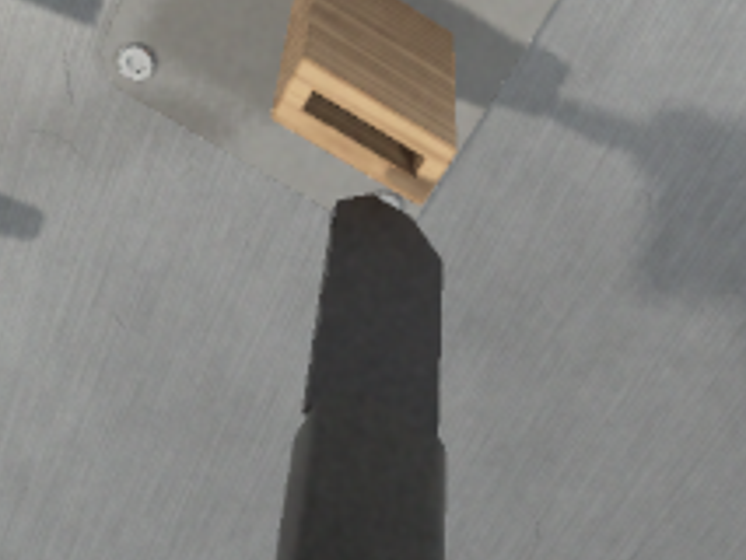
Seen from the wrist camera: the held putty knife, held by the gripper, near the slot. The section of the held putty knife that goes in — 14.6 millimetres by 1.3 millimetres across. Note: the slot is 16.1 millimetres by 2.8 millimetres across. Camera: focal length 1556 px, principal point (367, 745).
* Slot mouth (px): (364, 135)
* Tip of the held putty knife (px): (390, 207)
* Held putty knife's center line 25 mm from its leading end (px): (382, 301)
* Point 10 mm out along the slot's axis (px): (361, 169)
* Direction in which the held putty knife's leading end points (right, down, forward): [0.05, -0.68, 0.73]
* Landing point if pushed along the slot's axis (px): (391, 185)

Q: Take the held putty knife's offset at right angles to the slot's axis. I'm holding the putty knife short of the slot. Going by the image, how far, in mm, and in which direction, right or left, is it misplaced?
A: 4 mm, right

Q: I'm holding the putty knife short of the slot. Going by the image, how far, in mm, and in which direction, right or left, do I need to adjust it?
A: 4 mm, left

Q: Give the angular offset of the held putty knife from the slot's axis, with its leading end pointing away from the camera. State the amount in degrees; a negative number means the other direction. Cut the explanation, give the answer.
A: 1

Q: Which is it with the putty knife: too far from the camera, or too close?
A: Too far from the camera, 6 mm.

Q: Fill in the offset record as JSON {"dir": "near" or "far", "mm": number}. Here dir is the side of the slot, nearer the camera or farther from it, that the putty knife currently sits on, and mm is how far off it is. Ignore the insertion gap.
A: {"dir": "far", "mm": 6}
